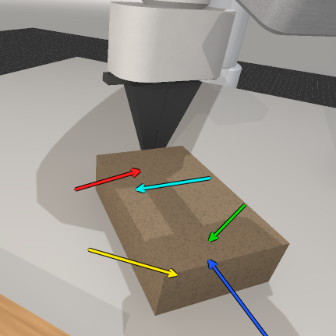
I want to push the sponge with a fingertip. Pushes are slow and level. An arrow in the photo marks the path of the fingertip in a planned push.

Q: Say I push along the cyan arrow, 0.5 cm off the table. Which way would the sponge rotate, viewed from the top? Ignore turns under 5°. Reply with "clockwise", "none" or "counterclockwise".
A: counterclockwise
